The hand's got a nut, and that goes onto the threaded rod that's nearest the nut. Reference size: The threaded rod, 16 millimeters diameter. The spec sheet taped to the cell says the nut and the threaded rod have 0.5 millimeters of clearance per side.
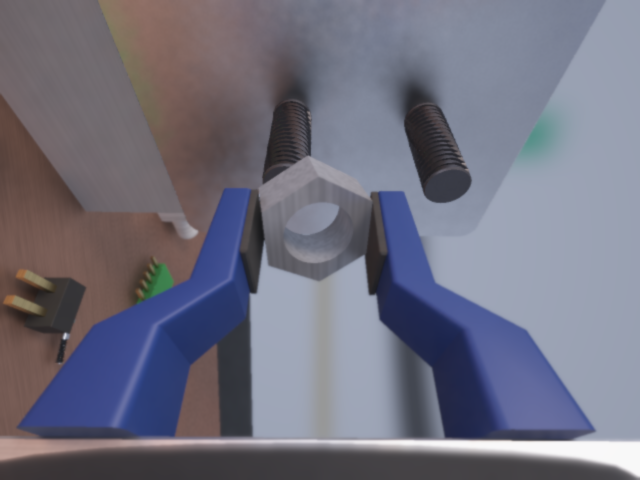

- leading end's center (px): (309, 207)
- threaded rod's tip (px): (285, 184)
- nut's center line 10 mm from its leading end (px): (316, 226)
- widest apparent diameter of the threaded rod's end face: 45 px
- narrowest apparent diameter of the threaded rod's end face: 34 px
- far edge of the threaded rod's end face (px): (285, 200)
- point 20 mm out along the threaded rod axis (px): (281, 229)
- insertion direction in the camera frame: [0.00, -0.77, 0.64]
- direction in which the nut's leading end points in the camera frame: [-0.20, -0.54, 0.82]
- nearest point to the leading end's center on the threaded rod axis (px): (281, 227)
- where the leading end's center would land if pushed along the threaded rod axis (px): (310, 164)
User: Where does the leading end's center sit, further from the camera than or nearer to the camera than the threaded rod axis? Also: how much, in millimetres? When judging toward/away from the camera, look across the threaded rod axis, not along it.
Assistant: 8.7 mm nearer
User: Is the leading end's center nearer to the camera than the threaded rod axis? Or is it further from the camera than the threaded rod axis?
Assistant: nearer
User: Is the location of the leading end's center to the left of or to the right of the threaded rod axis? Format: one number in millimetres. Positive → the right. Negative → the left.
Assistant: 7.3
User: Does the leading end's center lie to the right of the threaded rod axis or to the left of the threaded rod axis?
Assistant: right
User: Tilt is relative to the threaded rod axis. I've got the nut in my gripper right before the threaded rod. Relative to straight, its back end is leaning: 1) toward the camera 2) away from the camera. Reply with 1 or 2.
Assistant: 1
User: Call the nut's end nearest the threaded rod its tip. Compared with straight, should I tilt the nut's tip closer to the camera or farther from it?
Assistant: Closer to the camera.
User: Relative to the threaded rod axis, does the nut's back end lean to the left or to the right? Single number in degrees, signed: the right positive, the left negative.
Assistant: 10
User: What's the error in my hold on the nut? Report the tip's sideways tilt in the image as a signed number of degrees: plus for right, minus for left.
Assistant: -10°
